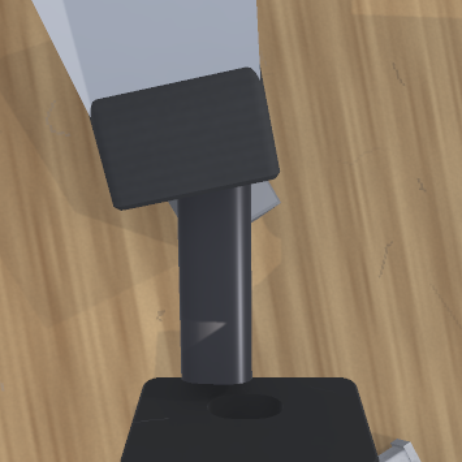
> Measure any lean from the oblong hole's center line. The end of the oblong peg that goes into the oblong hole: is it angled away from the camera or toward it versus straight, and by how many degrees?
Toward the camera, 10°
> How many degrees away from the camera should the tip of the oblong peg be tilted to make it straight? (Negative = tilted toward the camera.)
10°
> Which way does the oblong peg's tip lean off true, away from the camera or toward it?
Toward
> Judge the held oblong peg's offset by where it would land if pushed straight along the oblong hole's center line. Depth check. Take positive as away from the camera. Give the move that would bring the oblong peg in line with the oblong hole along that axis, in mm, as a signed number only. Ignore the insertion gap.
-4.3
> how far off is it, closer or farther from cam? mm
farther, 4.3 mm
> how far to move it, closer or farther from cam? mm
closer, 4.3 mm
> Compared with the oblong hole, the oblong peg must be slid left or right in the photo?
Right
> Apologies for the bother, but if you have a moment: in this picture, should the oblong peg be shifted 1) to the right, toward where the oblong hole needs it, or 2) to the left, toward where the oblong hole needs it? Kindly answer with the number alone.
1
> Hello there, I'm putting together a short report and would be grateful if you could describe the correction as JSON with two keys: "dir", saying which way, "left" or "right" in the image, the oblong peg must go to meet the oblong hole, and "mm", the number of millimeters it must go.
{"dir": "right", "mm": 3.3}
